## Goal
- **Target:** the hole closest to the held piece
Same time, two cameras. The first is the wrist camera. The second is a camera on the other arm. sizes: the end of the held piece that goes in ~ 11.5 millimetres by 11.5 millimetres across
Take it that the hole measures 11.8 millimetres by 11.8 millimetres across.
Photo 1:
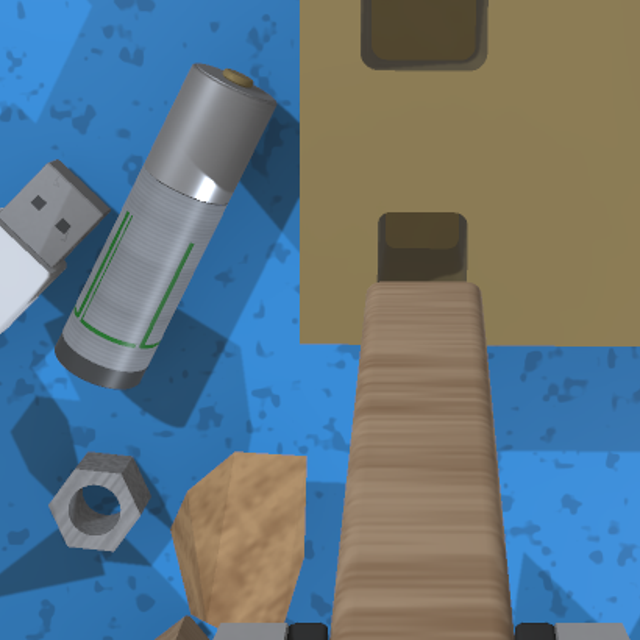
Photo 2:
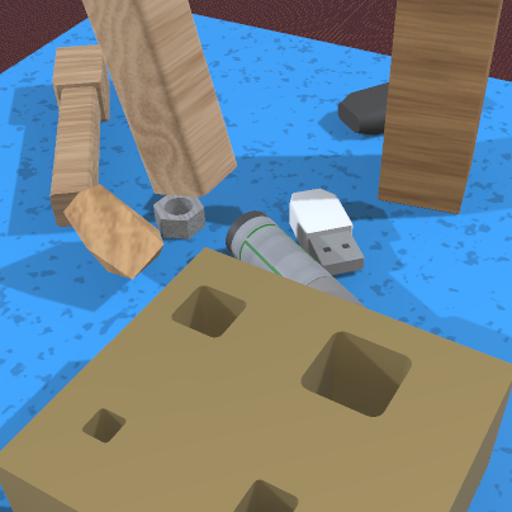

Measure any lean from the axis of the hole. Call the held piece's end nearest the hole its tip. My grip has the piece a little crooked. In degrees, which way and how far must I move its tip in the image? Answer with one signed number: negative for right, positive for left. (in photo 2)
12°
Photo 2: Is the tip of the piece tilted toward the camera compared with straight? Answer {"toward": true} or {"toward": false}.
{"toward": true}
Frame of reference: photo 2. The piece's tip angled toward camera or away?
toward
